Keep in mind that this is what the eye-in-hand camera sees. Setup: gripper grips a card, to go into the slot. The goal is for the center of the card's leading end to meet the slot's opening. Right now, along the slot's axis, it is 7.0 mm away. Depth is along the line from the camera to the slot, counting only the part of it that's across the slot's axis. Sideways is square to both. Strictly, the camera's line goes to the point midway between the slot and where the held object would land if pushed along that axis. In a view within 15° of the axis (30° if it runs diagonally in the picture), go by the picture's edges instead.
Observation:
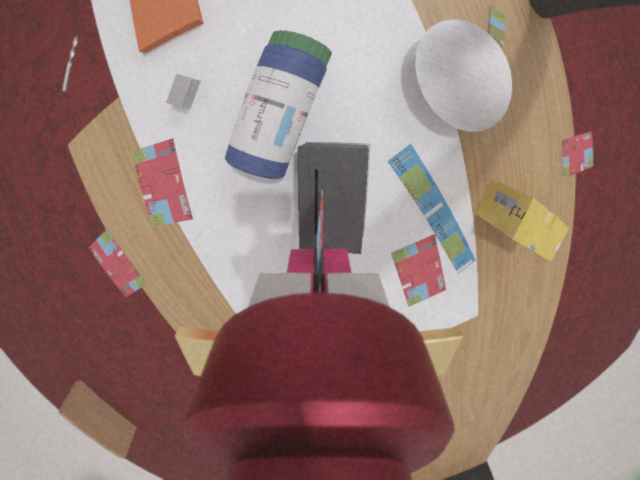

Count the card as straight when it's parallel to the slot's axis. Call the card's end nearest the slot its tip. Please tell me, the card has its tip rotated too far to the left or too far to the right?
Too far to the left.
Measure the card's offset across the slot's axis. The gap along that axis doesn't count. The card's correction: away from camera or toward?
Toward the camera.
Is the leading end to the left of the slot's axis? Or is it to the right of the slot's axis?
Right
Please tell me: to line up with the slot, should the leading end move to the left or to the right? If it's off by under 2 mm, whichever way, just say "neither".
Left
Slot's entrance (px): [315, 203]
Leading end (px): [322, 222]
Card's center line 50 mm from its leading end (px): [320, 252]
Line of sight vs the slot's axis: 19°
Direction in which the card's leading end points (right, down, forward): [0.03, -0.42, 0.91]
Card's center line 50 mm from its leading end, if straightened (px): [311, 252]
